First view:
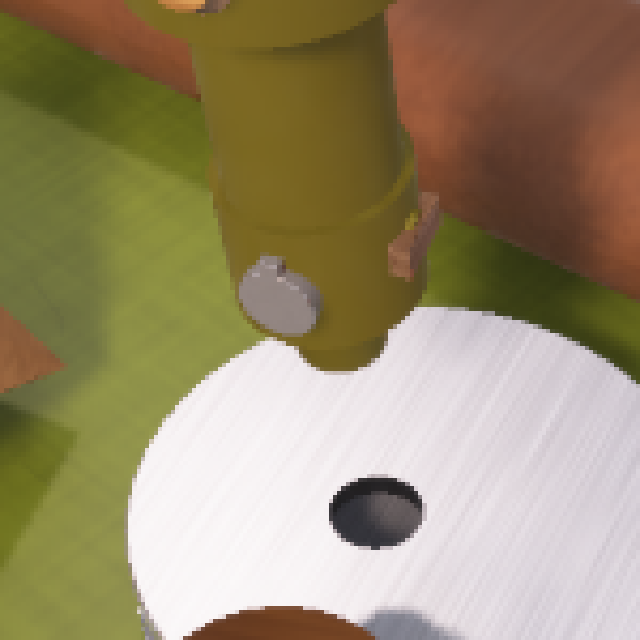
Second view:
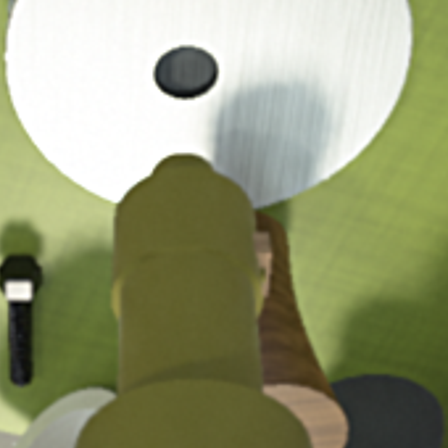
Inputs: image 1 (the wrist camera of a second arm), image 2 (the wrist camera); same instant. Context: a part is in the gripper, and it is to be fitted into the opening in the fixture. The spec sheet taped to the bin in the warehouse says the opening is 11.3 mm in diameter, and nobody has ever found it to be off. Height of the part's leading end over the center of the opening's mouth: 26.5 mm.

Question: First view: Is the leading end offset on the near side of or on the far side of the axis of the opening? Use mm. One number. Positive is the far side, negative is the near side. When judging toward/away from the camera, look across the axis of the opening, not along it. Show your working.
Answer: The first view: leading end at [342, 340], opening at [376, 512]
The second view: leading end at [182, 175], opening at [185, 73]
Let g be the gap along the axis, d the offset away from the first view's camera, and s the offset to the right in the first view
s ≈ -2.4 mm
In the first view it looks 18.2 mm out along the axis: 0.65 g + 0.76 d + 0.01 s = 18.2
In the second view it looks 14.8 mm out along the axis: 0.57 g - 0.78 d - 0.26 s = 14.8
Solving: g = 26.6 mm, d = 1.2 mm
=> 1.2

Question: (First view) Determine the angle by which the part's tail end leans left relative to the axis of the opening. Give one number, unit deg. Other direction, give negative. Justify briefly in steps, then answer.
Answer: Leading end at [342, 340]
30 mm back along its center line: [302, 113]
If it were straight, that would be at [324, 106]
The difference has a component of 22.4 px left
At about 10.83 px/mm, that's 22.4 / 10.83 = 2.1 mm
Its tail end leans asin(2.1 / 30) = 4° that way, so its leading end points right
=> 4

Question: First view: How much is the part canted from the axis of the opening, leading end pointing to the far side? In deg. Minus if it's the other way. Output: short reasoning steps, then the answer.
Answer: If it were straight, the part would be seen about 46° from end-on
It's seen about 45° from end-on
Its tail end leans 46 - 45 = 1° to the near side, so its leading end points to the far side
=> 1
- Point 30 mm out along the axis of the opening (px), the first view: [364, 323]
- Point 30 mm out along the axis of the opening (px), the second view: [202, 190]
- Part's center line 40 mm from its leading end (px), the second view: [190, 401]
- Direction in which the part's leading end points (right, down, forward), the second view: [0.02, -0.55, 0.84]
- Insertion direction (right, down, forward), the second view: [-0.04, -0.50, 0.86]
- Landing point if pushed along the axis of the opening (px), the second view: [169, 73]
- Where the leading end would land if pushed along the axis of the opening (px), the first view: [355, 505]

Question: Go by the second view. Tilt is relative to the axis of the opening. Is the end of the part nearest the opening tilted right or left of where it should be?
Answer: right

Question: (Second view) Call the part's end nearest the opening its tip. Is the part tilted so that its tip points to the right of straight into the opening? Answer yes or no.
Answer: yes
